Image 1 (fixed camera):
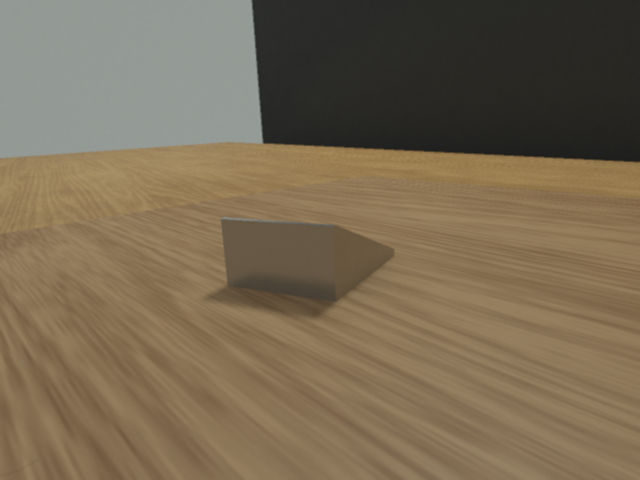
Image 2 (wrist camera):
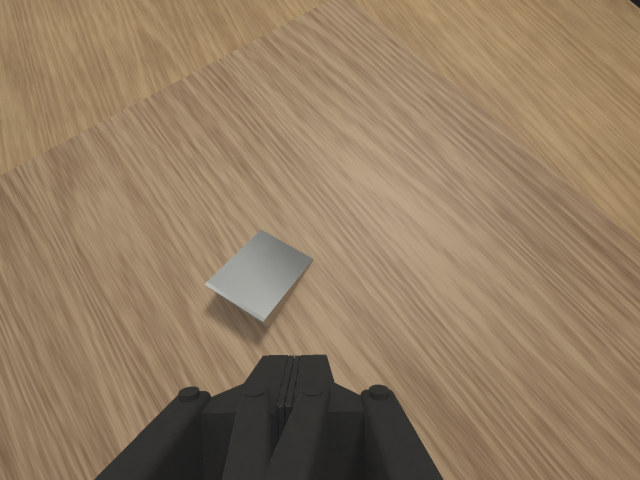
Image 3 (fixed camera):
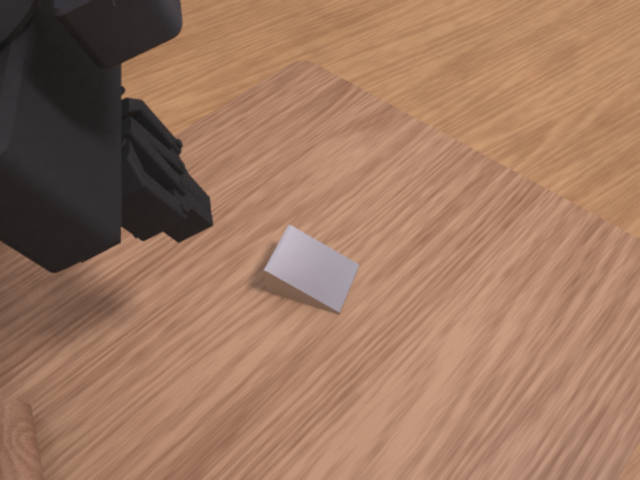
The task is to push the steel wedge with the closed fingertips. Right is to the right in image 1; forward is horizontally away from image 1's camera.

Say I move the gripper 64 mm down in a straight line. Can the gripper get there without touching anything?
Yes
